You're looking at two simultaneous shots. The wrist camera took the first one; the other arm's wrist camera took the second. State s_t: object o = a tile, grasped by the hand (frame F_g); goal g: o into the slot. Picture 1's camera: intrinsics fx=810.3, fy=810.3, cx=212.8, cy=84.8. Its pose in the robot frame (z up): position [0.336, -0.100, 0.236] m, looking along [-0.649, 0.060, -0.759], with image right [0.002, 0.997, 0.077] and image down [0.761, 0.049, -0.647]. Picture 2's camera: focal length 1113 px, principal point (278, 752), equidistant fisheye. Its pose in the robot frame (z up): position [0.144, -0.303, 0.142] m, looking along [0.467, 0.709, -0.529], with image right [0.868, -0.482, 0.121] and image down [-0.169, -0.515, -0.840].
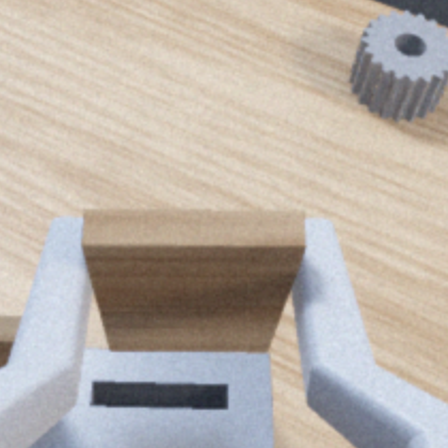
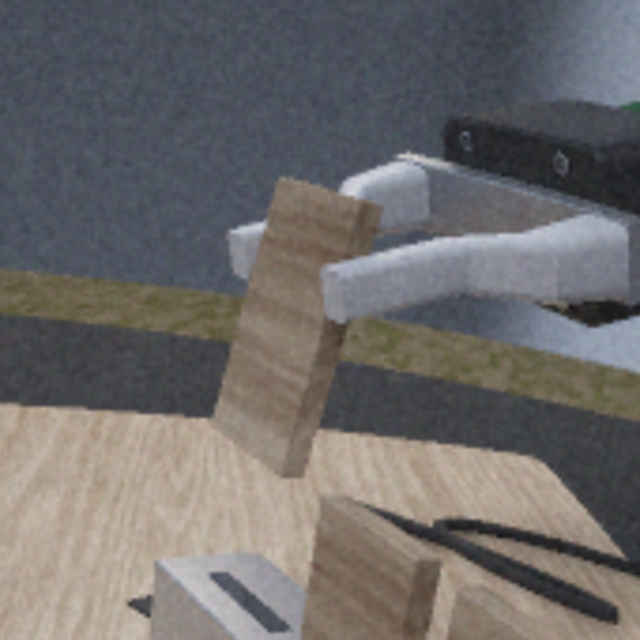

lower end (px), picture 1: (189, 338)
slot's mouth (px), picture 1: (159, 395)
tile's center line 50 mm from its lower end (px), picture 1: (193, 254)
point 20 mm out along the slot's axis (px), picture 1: (162, 363)
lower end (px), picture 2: (254, 451)
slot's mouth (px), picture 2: (248, 600)
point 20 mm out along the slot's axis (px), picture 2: (257, 521)
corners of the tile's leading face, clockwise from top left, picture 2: (210, 426), (232, 429), (302, 479), (279, 477)
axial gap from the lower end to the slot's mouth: 35.0 mm
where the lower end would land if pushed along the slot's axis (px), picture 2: (238, 591)
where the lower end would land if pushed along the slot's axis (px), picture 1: (181, 396)

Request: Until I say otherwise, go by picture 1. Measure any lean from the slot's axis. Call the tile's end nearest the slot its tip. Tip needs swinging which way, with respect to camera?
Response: Toward the camera.

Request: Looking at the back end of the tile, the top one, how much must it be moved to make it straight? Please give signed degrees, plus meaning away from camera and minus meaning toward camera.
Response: +8.3°

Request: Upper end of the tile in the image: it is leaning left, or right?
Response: left

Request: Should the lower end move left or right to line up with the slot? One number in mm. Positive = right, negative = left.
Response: -5.3

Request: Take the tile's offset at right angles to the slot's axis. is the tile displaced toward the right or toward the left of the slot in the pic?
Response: toward the right

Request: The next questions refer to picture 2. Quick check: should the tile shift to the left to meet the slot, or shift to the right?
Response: It should shift to the right.
